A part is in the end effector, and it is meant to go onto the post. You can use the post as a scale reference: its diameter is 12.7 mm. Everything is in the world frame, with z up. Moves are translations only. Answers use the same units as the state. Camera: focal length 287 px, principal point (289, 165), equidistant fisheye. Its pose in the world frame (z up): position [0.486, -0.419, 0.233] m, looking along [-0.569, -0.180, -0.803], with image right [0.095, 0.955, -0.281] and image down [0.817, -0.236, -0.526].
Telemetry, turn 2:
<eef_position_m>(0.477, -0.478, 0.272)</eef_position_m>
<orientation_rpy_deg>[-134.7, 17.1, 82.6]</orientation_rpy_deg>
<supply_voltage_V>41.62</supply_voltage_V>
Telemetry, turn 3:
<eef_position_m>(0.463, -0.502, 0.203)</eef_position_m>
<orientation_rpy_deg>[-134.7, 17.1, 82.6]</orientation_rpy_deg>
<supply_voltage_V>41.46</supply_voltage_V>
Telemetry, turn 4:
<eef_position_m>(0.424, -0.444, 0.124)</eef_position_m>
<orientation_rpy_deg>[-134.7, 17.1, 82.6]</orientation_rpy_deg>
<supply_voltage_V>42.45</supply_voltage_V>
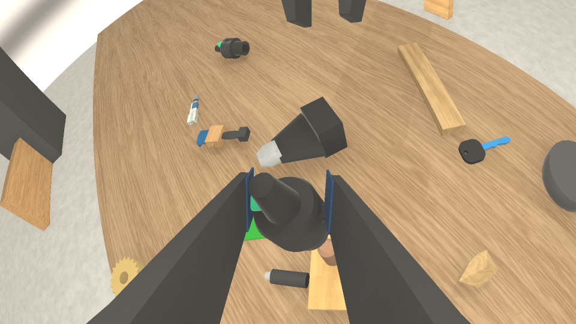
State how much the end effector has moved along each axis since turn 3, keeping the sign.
(-0.039, 0.058, -0.079)

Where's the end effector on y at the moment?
-0.444 m

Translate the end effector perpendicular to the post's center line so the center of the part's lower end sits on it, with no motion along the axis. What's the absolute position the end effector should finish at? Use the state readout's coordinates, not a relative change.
(0.425, -0.440, 0.124)
